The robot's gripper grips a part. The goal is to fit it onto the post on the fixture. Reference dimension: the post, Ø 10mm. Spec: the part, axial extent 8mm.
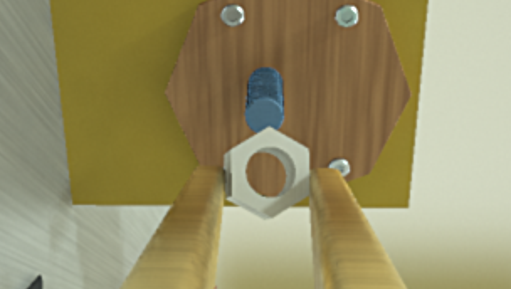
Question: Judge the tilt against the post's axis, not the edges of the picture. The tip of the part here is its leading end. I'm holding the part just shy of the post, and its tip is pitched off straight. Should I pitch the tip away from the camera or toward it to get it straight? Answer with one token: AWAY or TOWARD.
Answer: TOWARD
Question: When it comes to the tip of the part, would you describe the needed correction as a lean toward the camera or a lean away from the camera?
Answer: Toward
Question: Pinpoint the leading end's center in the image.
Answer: (262, 176)
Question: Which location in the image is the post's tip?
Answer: (264, 116)
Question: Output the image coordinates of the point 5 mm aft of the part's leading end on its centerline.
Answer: (267, 173)
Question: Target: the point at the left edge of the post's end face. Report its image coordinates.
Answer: (245, 116)
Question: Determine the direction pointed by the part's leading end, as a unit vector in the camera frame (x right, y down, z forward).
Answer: [-0.19, 0.08, 0.98]
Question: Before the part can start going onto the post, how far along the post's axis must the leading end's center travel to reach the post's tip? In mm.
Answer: 35 mm
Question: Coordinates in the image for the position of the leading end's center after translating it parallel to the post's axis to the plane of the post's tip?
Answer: (264, 117)
